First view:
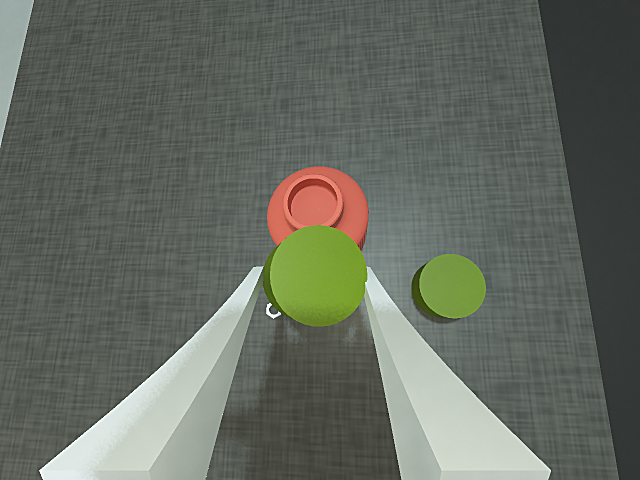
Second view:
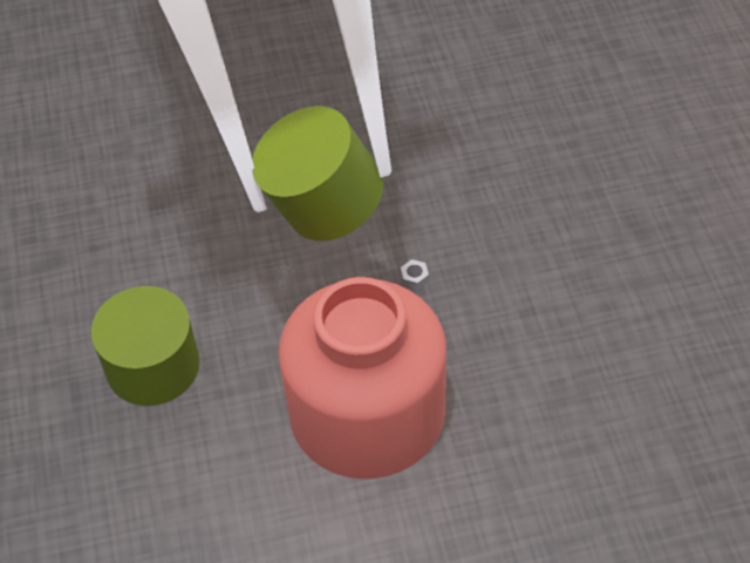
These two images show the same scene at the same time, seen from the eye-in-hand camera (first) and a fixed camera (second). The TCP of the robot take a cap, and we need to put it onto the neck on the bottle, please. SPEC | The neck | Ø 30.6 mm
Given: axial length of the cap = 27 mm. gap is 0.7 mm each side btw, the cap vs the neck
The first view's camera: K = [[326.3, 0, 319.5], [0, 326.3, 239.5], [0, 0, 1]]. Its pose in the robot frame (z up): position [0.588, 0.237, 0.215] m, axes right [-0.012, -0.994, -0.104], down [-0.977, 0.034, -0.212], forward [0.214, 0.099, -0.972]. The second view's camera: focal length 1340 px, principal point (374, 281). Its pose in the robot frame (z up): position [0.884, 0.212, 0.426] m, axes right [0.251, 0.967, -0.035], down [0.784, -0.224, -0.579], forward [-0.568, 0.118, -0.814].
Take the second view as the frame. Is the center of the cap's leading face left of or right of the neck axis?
Left
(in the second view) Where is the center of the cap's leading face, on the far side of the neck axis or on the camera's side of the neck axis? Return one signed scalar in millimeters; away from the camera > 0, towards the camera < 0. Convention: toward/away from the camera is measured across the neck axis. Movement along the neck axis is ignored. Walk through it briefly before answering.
The second view: bottom at (335, 197), neck at (359, 314)
The first view: bottom at (304, 277), neck at (312, 201)
Let g be the gap along the axis, d the offset away from the second view's camera, and s the offset to the right in the second view
s ≈ -4.6 mm
In the second view it looks 39.8 mm out along the axis: 0.56 g + 0.83 d + 0.01 s = 39.8
In the first view it looks -28.6 mm out along the axis: 0.35 g - 0.81 d + 0.47 s = -28.6
Solving: g = 13.9 mm, d = 38.6 mm
So: 38.6
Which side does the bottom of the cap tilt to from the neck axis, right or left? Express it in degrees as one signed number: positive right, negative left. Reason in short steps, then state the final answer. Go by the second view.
Bottom at (335, 197)
20 mm back along its center line: (309, 162)
If it were straight, that would be at (331, 158)
The difference has a component of 22.7 px left
At about 3.09 px/mm, that's 22.7 / 3.09 = 7.3 mm
Its back end leans asin(7.3 / 20) = 21° that way, so its bottom points right
So: 21
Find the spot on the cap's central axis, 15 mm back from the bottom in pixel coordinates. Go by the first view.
(312, 276)
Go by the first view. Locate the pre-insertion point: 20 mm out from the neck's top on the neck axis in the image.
(306, 187)
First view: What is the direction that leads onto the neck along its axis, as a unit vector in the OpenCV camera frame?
[0.10, 0.21, 0.97]
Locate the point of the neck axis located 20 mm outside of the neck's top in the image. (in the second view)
(356, 278)
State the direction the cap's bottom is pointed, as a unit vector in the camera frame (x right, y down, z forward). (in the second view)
[0.40, 0.51, 0.76]
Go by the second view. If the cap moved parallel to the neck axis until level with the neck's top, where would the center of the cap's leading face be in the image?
(337, 223)
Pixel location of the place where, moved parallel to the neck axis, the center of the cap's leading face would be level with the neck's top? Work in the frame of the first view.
(308, 280)
